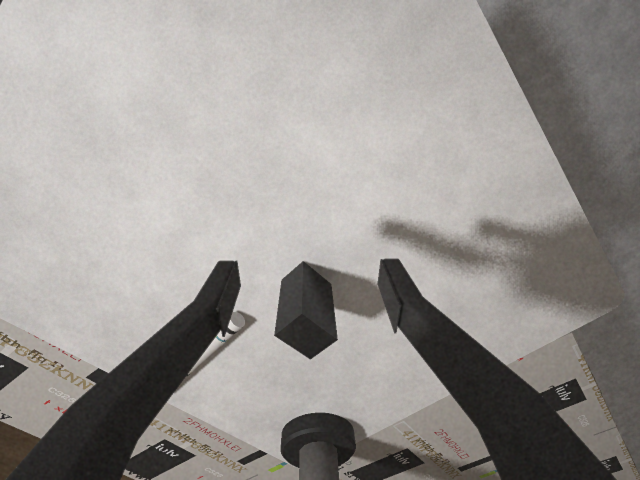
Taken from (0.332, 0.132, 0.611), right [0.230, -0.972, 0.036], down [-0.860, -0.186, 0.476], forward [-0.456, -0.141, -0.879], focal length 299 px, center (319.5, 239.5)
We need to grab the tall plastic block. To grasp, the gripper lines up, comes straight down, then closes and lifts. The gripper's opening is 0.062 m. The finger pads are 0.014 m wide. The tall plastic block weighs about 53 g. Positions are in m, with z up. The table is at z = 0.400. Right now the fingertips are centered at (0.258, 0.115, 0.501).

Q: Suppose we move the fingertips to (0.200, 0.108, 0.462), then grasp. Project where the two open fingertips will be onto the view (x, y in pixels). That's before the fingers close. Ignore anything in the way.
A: (253, 313) and (348, 311)

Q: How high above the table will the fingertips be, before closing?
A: 0.062 m

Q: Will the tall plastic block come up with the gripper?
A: No
